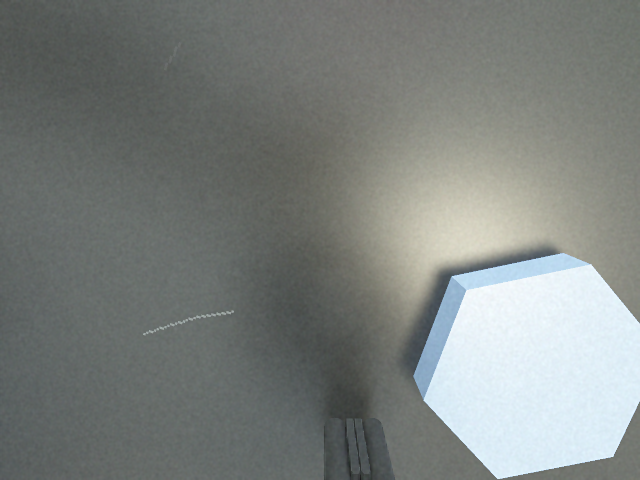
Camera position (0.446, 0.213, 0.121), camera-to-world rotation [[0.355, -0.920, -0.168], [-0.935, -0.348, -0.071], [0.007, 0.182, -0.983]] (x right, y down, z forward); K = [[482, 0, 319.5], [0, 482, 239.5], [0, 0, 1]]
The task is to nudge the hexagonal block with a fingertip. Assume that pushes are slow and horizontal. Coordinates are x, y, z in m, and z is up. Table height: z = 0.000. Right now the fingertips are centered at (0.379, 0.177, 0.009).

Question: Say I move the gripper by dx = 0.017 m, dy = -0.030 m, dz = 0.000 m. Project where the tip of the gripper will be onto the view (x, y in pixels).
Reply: (484, 427)

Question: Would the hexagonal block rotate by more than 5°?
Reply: Yes
